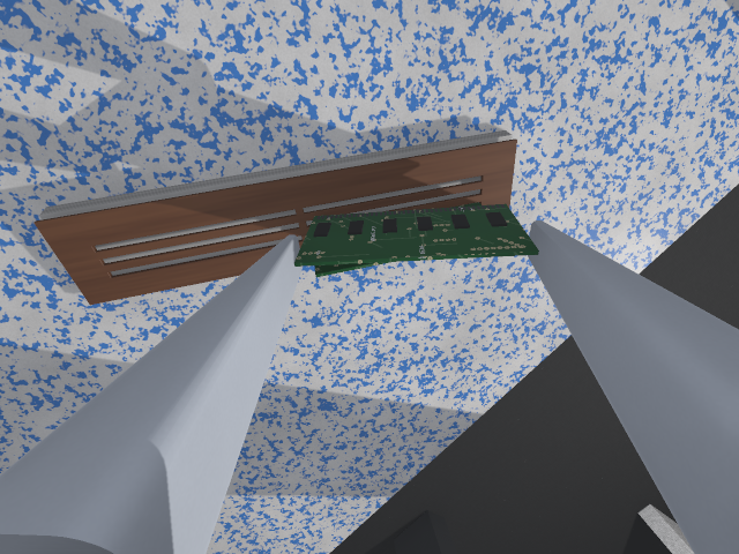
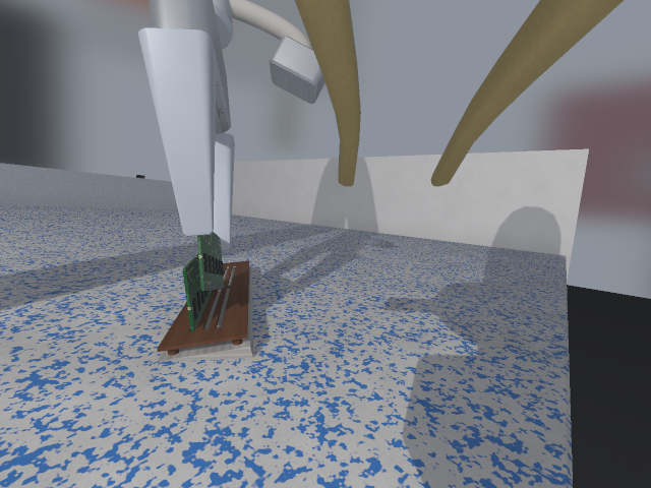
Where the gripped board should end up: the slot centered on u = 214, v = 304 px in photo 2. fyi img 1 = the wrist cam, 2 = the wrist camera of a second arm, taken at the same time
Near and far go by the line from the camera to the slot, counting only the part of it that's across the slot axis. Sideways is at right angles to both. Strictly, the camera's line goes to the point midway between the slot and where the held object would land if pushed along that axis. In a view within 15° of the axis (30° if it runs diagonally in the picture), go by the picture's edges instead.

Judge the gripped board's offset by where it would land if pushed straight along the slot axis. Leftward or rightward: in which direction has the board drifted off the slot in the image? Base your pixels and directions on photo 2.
Rightward

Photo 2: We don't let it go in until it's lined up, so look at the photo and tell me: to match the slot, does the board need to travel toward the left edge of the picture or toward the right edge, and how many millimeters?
Toward the left edge, 1.7 mm

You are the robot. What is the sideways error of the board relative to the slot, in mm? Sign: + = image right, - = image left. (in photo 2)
+1.7 mm

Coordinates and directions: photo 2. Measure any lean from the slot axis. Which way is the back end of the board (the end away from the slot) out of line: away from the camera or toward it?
Away from the camera

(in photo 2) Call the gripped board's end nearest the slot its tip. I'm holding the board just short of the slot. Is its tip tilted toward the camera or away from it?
Toward the camera.

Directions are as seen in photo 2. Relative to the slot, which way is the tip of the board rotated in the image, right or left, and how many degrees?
Left, 2.2 degrees

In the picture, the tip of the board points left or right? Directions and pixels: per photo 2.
left

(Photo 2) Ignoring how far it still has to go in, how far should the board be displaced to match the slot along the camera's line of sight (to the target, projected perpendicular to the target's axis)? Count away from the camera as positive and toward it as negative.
+2.6 mm

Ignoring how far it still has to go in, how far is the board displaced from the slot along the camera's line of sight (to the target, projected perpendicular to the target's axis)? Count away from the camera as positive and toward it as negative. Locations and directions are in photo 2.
-2.6 mm
